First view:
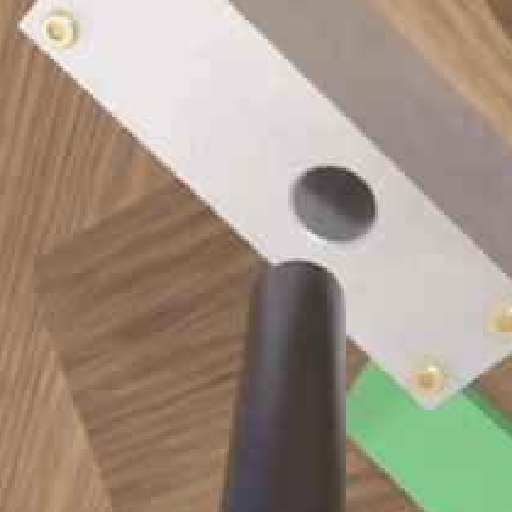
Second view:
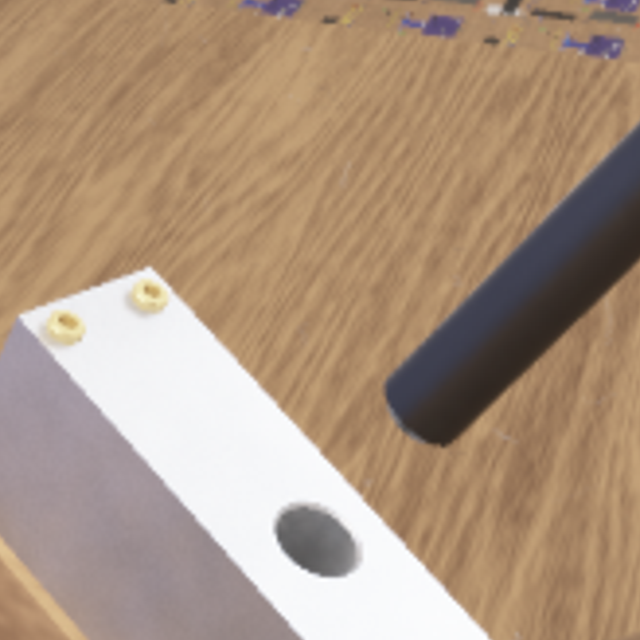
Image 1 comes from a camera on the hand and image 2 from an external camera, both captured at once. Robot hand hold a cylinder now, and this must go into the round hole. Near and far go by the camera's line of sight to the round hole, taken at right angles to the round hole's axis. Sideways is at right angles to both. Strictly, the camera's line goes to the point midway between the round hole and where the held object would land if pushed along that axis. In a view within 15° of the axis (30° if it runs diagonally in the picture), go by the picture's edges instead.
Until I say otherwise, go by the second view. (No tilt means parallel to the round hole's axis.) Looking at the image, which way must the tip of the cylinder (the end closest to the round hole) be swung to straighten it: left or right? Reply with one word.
right
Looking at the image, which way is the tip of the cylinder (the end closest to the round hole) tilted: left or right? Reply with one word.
left
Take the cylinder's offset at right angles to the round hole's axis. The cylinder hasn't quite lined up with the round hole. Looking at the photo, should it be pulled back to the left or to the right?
It should be pulled back to the left.
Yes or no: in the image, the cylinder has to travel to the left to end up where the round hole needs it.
Yes
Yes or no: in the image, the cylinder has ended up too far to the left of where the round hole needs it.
No
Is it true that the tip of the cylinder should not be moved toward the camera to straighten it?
Yes
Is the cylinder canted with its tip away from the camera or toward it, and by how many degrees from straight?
Tip toward the camera, 11°
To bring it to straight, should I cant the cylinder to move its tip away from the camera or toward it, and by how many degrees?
Tip away from the camera, 11°
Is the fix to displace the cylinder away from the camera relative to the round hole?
No
